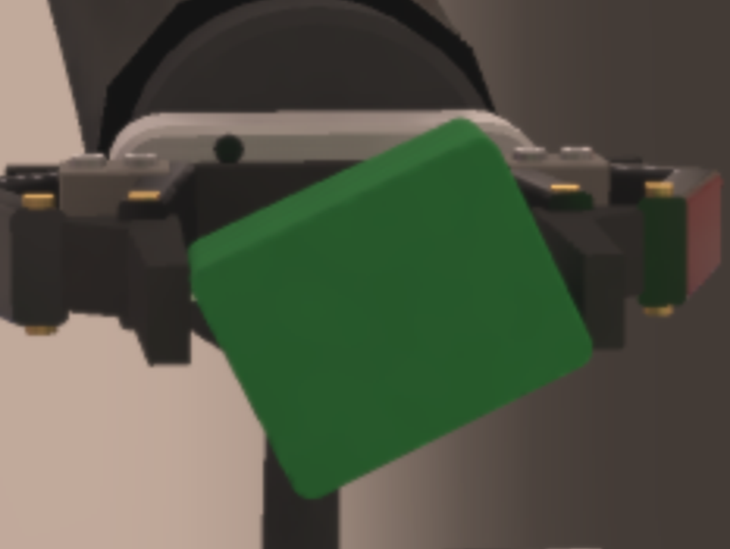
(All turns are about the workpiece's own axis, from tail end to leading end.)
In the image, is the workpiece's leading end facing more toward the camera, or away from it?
Toward
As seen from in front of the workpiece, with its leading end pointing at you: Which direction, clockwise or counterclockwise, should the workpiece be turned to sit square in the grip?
Clockwise
